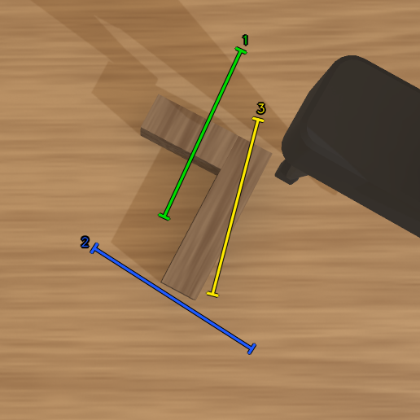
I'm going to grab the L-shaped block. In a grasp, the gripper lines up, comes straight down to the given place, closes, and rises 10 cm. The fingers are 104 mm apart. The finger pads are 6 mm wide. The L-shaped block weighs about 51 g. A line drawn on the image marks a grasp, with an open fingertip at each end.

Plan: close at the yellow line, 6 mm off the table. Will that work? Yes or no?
No
